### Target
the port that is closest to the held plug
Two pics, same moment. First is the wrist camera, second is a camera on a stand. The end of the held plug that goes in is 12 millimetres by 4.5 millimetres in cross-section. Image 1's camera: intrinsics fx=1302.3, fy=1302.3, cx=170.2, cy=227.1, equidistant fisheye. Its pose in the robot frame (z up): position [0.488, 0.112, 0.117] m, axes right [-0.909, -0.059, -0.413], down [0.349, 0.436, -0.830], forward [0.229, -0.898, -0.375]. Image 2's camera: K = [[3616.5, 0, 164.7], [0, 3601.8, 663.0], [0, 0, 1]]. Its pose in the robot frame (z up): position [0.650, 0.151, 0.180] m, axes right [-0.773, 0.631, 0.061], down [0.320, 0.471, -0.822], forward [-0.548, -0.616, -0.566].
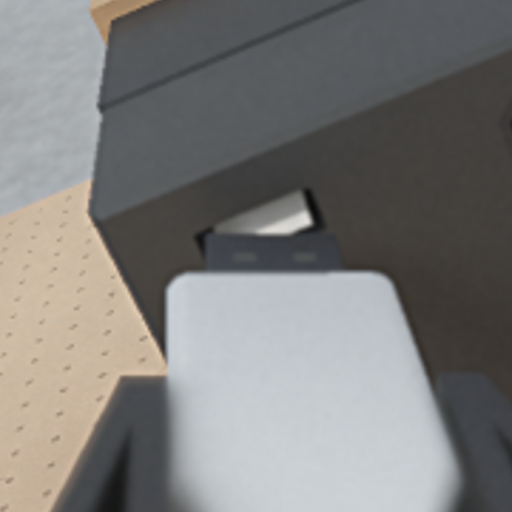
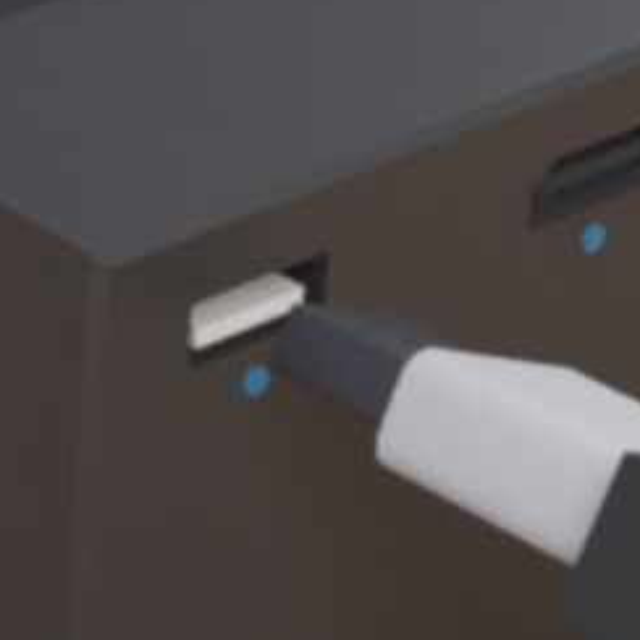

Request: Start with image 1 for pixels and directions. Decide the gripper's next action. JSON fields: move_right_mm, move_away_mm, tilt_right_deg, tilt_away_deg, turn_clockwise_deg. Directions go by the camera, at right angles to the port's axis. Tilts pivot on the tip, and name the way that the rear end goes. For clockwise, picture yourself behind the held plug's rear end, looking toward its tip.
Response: {"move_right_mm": -0.5, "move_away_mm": 0.5, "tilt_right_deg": -1, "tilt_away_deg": 2, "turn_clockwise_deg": -24}
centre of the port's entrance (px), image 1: (260, 231)
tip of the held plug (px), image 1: (269, 254)
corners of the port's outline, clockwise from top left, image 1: (191, 235), (310, 186), (328, 228), (212, 276)
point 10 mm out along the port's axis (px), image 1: (267, 277)
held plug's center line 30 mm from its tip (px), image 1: (299, 424)
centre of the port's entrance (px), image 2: (259, 310)
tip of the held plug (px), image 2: (334, 341)
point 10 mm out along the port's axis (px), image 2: (368, 371)
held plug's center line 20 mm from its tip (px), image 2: (570, 463)
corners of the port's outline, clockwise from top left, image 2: (193, 305), (329, 250), (323, 315), (188, 371)
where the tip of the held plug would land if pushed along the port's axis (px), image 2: (266, 303)
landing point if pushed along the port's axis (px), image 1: (264, 226)
